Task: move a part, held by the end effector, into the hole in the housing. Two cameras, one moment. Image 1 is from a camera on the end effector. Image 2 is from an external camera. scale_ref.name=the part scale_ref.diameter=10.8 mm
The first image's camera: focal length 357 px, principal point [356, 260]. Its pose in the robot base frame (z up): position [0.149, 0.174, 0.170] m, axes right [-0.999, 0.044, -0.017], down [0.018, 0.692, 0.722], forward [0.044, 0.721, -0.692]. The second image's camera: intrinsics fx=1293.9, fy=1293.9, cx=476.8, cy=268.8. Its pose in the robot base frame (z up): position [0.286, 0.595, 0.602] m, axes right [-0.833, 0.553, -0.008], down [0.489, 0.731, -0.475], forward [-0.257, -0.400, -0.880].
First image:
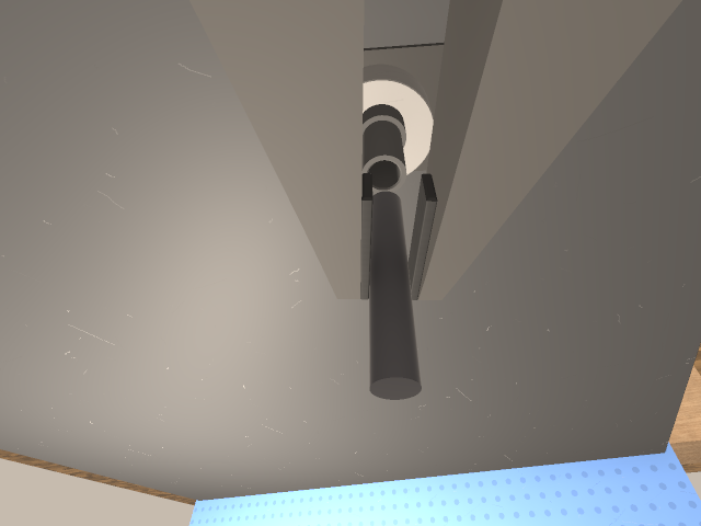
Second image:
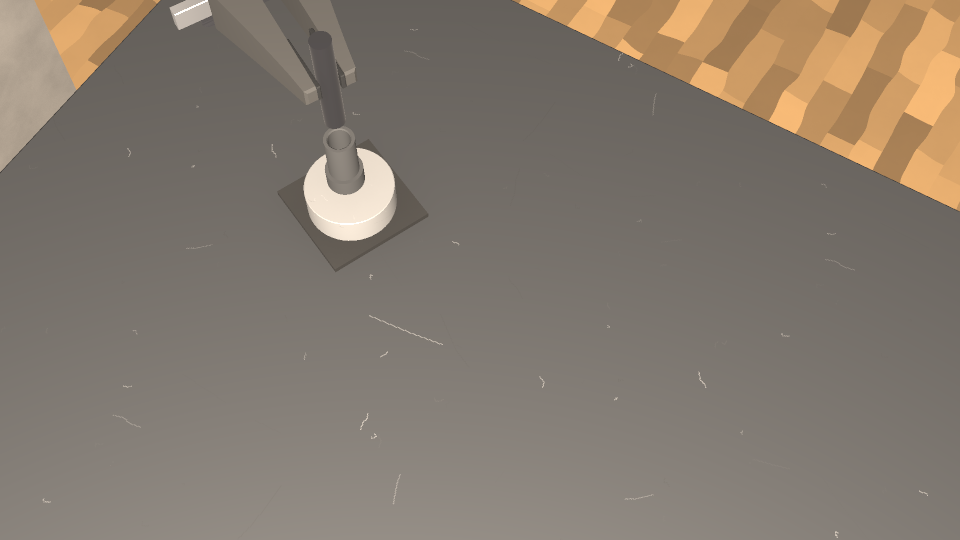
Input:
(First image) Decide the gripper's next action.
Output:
It's lined up and straight, so push it straight in.
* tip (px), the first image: [385, 204]
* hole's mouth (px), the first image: [384, 175]
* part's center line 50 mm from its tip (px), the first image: [392, 337]
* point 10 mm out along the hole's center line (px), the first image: [385, 191]
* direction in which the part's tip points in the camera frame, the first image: [0.02, -0.72, 0.69]
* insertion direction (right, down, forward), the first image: [0.02, -0.72, 0.69]
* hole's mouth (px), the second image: [338, 138]
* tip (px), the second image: [334, 119]
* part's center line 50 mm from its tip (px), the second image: [323, 57]
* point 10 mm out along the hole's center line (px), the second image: [336, 127]
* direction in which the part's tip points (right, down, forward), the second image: [0.01, 0.47, 0.88]
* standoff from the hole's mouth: 17 mm
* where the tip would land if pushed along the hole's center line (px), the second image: [338, 139]
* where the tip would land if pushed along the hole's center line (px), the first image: [383, 175]
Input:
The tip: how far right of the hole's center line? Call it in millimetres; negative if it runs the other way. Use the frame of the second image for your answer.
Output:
0
